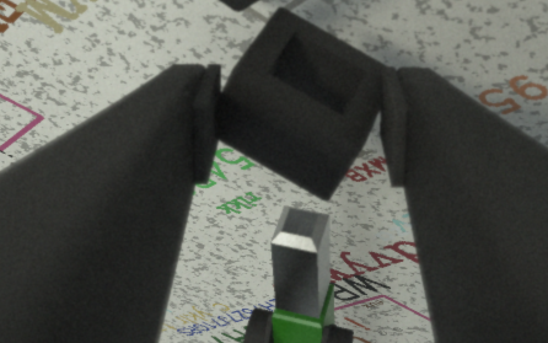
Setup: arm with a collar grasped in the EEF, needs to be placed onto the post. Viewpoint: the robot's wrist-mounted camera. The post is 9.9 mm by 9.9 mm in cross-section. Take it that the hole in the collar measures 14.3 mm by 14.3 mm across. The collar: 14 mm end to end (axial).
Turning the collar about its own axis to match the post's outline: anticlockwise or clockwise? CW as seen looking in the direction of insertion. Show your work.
Across its leading end, its midline runs from (228, 93) to (347, 161)
Matched to the post, that would run from (226, 96) to (348, 158)
So it's rolled about 4° clockwise
So: anticlockwise
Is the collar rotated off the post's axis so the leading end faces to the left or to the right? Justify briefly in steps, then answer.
Leading end at (287, 127)
10 mm back along its center line: (309, 87)
If it were straight, that would be at (285, 86)
The difference has a component of 24.0 px to the right
At about 5.84 px/mm, that's 24.0 / 5.84 = 4.1 mm
Its back end leans asin(4.1 / 10) = 24° that way, so its leading end points to the left
So: left
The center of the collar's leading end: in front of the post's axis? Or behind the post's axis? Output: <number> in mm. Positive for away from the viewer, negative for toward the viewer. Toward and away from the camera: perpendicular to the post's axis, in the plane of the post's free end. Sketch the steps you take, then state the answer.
Leading end at (287, 127), post at (300, 222)
Gap along the axis ≈ 33.1 mm
Pushed straight on, it lands at (293, 243)
Its miss has a component of 19.8 px toward the viewer
Scale that way ≈ 4.01 px/mm
Offset = 19.8 / 4.01 = 4.9 mm
So: -4.9
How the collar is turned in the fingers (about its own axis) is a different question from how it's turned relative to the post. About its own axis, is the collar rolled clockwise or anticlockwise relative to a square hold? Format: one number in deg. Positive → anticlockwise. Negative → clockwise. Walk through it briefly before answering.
Across its leading end, its midline runs from (228, 93) to (347, 161)
Square in the fingers, that would run from (223, 107) to (349, 146)
So it's rolled about 19° clockwise
So: -19
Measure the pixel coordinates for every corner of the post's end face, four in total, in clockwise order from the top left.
(289, 208), (319, 214), (311, 238), (281, 231)
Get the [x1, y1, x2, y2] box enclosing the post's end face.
[281, 208, 319, 238]
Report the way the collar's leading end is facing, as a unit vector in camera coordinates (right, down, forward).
[-0.38, 0.74, 0.55]
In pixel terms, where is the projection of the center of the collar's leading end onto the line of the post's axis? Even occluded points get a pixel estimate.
(295, 107)
